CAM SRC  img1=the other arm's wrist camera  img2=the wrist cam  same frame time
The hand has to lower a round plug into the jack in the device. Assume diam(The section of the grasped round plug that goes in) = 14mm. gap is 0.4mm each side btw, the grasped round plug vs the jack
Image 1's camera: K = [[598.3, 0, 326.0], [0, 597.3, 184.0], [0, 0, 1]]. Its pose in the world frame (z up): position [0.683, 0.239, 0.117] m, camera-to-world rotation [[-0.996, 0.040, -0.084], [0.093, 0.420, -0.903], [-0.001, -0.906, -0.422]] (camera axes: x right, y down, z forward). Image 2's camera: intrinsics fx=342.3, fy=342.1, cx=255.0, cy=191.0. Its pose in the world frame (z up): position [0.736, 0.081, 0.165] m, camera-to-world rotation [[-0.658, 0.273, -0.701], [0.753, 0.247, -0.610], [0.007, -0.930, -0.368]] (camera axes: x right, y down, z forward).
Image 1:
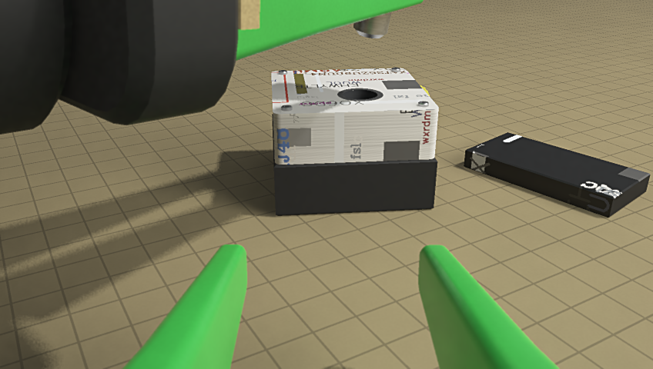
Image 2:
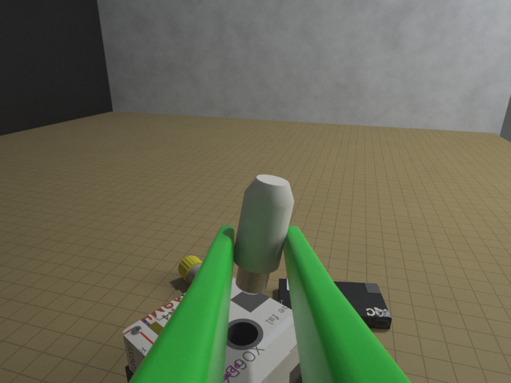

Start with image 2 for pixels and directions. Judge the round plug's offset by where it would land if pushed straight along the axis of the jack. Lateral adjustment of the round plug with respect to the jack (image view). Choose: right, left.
Left
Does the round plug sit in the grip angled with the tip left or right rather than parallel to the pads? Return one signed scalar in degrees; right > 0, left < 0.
-10.1
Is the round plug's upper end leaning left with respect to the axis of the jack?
No
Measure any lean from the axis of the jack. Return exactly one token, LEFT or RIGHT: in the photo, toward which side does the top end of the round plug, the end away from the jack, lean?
RIGHT
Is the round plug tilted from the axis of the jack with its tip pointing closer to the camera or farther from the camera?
Closer
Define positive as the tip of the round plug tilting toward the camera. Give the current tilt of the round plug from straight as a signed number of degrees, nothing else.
2.5
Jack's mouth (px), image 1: [360, 94]
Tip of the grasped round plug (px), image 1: [369, 34]
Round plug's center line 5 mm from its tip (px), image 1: [371, 22]
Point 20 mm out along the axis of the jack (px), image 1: [361, 47]
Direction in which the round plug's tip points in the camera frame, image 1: [-0.16, 0.86, 0.49]
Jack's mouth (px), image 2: [242, 333]
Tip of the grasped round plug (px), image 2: [250, 287]
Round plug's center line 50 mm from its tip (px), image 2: [272, 181]
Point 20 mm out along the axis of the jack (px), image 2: [242, 298]
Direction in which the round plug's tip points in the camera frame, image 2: [-0.18, 0.93, 0.32]
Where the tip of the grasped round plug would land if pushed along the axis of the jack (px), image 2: [250, 332]
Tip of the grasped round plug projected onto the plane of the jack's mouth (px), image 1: [367, 96]
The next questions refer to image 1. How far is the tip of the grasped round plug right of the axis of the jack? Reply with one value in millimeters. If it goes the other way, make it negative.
+3.1
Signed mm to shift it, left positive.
3.1 mm
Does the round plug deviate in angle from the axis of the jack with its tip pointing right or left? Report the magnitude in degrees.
Left, 9.5 degrees
